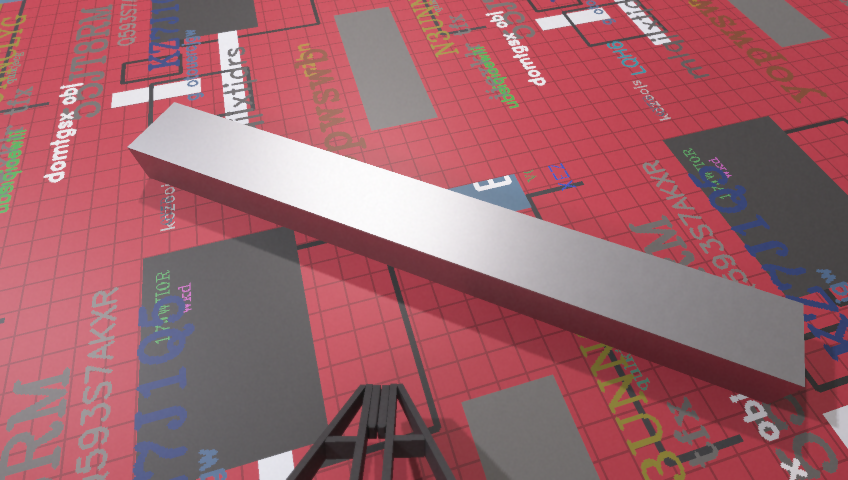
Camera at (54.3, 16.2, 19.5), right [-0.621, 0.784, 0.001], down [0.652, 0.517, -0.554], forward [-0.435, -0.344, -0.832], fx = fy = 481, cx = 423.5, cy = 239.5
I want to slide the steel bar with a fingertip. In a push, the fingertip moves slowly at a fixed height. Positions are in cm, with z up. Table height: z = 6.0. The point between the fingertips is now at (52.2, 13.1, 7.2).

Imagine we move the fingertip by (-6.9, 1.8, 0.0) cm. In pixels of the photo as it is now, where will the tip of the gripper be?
(575, 248)

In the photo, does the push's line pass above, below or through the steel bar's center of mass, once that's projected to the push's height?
Below it

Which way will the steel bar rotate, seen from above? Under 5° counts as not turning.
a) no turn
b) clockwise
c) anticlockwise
c

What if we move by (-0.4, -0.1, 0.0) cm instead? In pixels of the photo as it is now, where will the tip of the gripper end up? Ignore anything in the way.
(388, 376)

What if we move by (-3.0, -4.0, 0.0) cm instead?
(348, 233)

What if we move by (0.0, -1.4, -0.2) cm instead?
(342, 359)
